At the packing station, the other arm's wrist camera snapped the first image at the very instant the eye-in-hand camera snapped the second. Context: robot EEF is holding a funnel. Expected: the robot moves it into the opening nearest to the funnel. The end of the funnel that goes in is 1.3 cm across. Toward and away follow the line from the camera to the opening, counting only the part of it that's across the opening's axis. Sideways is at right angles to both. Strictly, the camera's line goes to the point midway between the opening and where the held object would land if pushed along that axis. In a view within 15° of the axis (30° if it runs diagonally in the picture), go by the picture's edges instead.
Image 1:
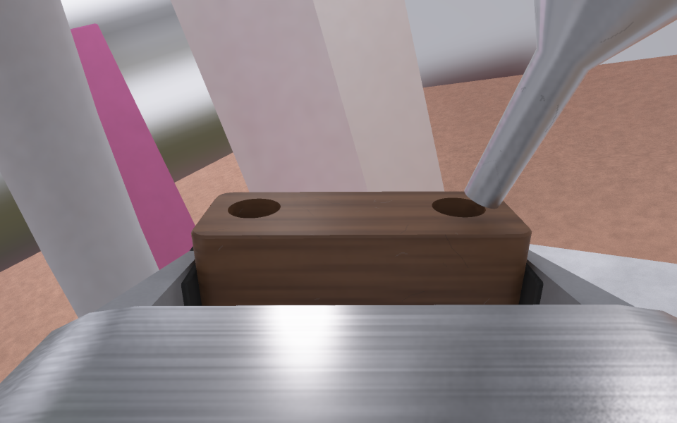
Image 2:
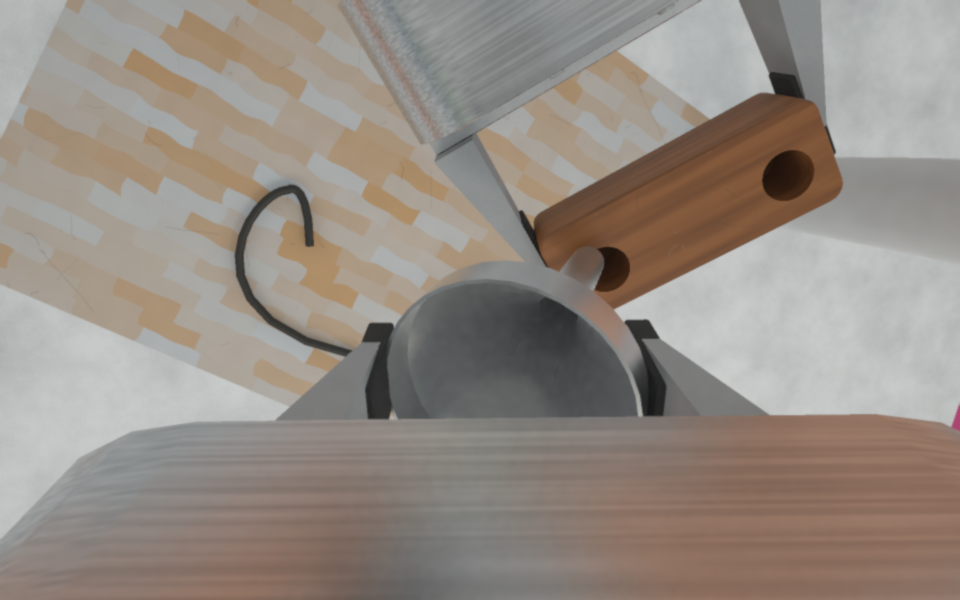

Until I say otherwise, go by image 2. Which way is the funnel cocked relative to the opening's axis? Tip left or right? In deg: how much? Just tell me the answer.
19° right
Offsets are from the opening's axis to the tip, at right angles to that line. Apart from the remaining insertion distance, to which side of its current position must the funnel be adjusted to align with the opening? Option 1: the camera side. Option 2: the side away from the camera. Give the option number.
2
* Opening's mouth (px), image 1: (458,207)
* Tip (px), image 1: (481,198)
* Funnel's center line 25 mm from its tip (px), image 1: (528,117)
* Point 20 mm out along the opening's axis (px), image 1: (465,142)
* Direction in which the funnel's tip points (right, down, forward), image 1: [-0.32, 0.81, 0.49]
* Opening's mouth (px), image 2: (605,269)
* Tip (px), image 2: (587,261)
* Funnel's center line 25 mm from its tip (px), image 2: (569,292)
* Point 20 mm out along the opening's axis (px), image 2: (618,292)
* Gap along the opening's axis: 5.8 mm
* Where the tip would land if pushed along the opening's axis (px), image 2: (584,255)
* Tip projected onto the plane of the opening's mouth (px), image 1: (478,217)
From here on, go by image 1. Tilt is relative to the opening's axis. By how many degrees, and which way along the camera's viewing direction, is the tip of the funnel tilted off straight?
2° away from the camera
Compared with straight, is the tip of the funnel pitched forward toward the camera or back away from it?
The tip is pitched back away from the camera.
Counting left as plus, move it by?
6.1 mm
